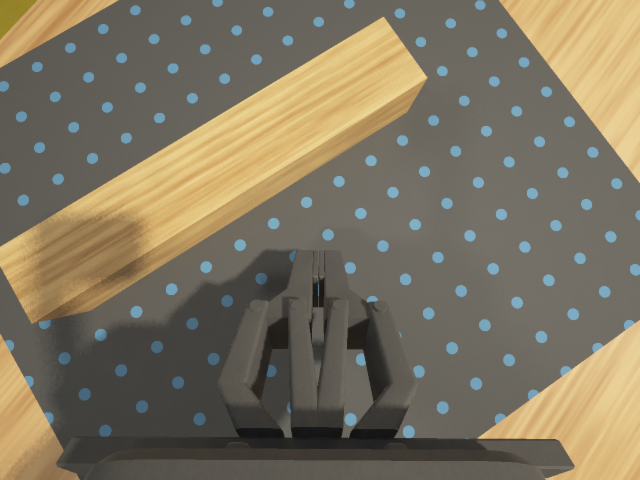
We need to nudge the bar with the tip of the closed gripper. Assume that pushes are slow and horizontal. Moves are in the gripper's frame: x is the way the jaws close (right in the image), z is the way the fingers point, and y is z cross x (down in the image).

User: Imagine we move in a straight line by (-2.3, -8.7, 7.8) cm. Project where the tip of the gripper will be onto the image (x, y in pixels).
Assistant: (278, 51)

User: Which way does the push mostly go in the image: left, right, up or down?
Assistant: up

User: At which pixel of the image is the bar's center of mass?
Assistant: (228, 172)

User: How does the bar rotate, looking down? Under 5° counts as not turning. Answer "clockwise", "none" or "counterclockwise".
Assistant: counterclockwise

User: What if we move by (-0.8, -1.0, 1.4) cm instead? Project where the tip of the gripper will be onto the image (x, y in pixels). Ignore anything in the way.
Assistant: (304, 234)
